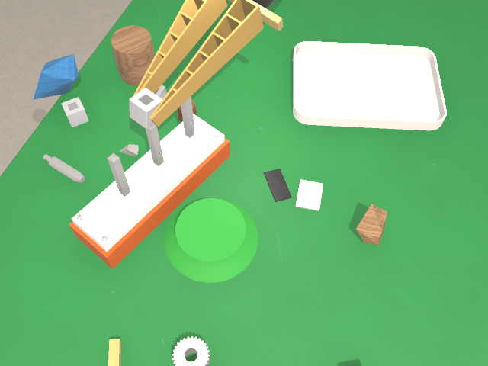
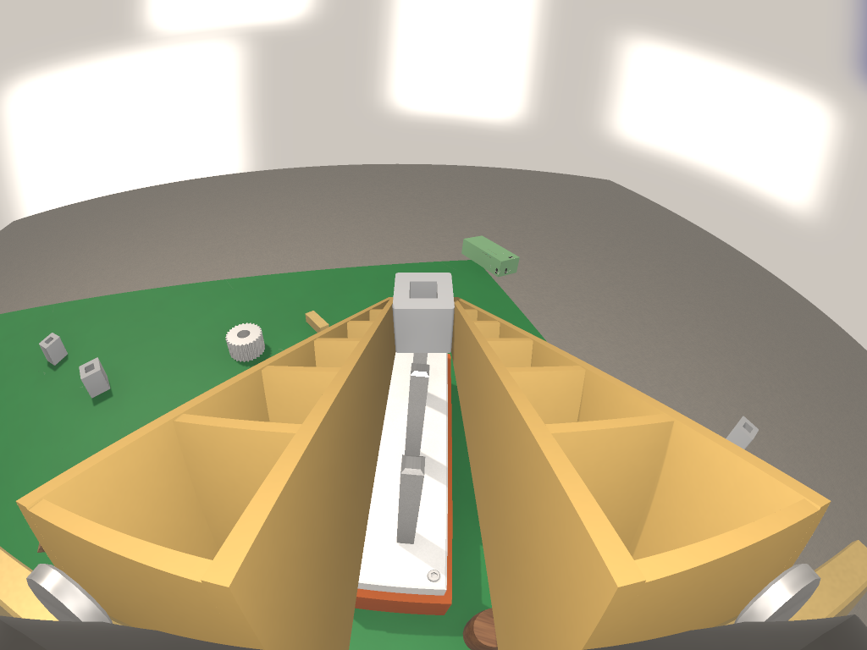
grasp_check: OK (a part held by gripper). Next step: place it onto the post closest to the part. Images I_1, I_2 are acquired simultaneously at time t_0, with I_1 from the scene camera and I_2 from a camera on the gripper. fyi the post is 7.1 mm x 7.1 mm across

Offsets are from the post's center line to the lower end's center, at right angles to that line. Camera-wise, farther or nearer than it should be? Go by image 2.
Farther

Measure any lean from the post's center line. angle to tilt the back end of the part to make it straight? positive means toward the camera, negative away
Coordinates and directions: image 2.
-8°

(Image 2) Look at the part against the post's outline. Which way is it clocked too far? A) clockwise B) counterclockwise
B

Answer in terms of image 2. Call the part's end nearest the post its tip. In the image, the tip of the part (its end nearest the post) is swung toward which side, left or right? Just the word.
right
